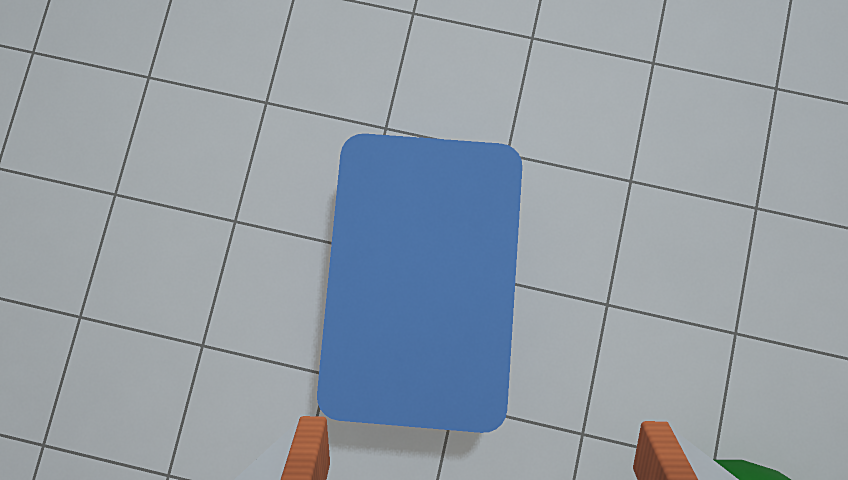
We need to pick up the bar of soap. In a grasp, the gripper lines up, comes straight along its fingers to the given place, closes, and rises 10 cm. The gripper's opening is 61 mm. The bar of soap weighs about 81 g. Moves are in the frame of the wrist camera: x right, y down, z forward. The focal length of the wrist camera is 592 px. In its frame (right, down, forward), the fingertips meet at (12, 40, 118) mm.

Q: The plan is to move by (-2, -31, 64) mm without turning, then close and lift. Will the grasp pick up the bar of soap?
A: No
